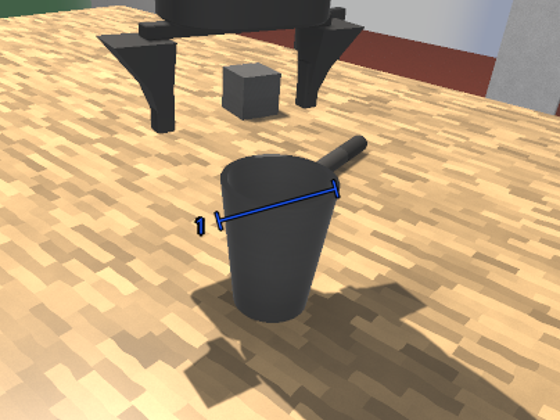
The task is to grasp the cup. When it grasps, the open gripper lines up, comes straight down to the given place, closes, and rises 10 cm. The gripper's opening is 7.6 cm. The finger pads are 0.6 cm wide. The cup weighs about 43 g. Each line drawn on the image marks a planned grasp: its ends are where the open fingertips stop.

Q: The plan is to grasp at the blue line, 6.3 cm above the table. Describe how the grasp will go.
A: It's held firmly, and lifts cleanly.
